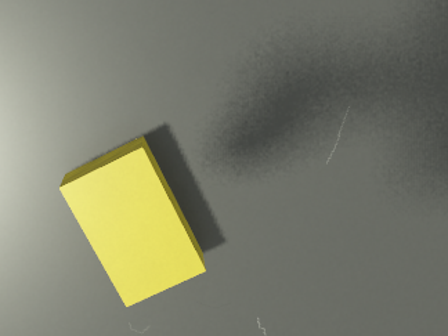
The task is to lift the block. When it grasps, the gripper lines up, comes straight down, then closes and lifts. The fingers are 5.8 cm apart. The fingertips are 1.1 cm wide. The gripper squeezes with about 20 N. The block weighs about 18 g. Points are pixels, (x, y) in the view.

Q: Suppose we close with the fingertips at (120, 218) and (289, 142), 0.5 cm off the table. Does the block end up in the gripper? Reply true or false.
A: false
